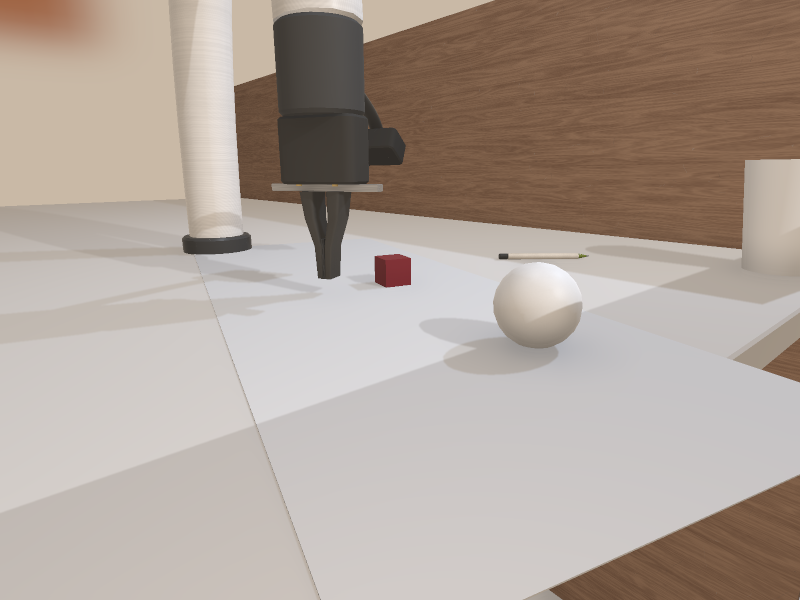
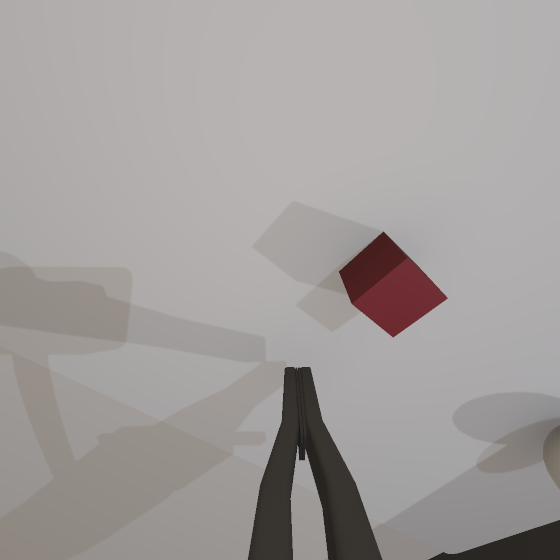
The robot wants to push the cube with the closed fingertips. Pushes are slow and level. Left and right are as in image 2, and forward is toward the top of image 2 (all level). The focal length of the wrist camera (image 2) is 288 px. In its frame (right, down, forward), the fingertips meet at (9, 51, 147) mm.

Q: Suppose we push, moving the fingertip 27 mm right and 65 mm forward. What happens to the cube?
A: It slides, and turns clockwise by about 50° (seen from above).

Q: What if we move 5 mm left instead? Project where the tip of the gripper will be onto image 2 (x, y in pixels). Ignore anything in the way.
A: (286, 380)
